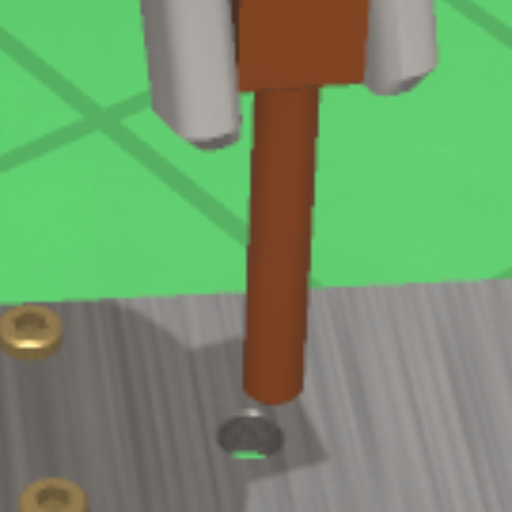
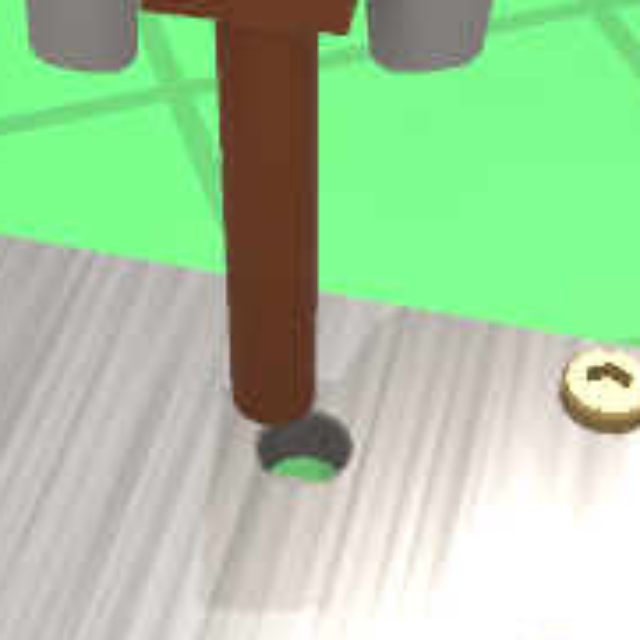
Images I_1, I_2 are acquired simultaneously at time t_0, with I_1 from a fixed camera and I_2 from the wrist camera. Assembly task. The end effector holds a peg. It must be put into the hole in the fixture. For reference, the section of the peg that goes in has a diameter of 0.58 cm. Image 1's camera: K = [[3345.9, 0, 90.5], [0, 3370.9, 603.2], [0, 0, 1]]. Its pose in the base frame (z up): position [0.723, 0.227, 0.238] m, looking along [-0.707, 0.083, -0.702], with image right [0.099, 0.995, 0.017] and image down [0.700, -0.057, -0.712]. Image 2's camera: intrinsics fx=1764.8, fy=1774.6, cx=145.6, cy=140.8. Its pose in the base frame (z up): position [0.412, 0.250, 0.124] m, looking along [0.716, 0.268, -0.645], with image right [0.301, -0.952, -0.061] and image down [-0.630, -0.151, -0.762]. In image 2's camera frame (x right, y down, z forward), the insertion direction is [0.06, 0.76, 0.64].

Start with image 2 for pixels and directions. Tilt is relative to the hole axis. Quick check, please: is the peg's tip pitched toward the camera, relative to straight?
No
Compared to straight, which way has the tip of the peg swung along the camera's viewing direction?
Away from the camera
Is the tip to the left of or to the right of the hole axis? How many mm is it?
Left, 2 mm
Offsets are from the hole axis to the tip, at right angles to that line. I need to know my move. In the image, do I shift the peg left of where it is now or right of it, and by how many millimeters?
Right of it, 2 mm
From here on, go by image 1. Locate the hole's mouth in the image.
[250, 434]
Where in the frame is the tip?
[272, 391]
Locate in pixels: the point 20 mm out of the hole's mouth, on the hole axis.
[261, 267]
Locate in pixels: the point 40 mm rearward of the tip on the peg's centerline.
[290, 22]
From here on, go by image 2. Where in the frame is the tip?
[274, 398]
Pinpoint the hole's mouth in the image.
[303, 446]
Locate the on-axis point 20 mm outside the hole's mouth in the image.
[302, 235]
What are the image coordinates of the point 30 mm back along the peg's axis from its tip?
[267, 59]
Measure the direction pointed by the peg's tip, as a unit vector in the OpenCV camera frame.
[0.06, 0.73, 0.68]
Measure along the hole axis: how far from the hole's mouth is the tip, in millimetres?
5 mm
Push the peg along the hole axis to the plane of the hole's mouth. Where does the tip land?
[275, 445]
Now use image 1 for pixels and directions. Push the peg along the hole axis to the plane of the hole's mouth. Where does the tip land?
[269, 430]
